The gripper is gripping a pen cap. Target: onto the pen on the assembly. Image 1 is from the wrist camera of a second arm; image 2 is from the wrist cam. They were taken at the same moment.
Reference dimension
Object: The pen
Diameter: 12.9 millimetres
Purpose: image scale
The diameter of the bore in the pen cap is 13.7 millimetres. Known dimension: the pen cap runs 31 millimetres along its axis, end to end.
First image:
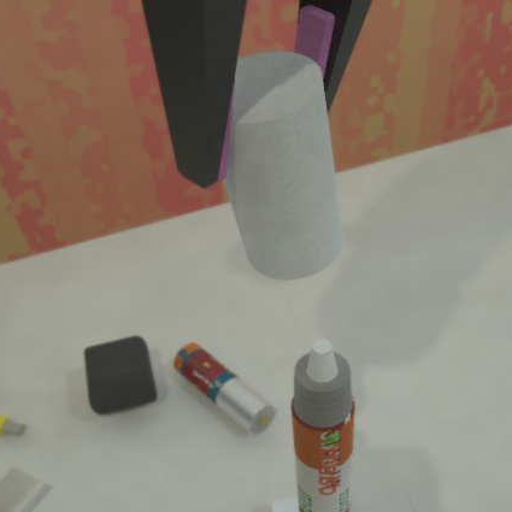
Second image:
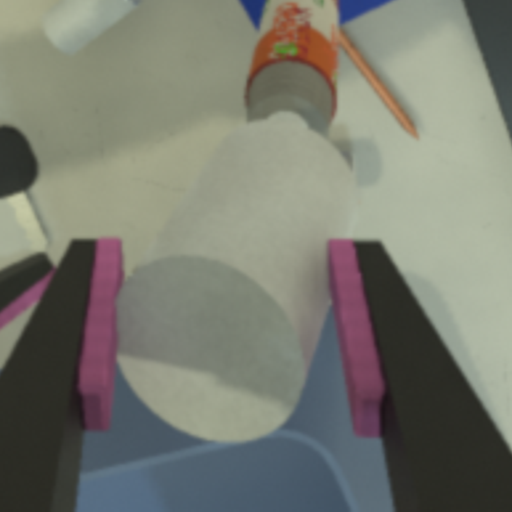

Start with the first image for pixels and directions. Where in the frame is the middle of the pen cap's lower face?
(294, 244)
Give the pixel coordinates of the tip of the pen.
(321, 346)
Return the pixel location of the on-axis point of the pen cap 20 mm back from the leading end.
(274, 151)
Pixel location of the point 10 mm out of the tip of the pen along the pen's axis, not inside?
(321, 309)
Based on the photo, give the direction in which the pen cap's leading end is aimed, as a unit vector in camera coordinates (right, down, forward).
[0.17, 0.59, 0.79]
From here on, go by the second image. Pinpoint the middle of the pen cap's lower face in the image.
(281, 190)
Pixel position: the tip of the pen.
(283, 155)
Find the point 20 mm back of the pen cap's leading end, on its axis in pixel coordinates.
(236, 283)
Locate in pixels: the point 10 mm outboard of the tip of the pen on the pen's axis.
(279, 191)
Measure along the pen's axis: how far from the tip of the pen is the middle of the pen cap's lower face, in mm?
22 mm
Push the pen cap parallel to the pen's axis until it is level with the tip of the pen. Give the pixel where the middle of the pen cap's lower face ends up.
(290, 112)
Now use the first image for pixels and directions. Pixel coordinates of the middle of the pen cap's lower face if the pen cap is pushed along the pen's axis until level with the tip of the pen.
(299, 330)
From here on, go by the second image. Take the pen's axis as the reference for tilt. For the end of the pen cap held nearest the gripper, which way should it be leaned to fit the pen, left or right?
right
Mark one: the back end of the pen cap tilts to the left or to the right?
left
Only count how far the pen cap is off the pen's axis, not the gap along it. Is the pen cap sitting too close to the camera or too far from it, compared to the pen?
Too close
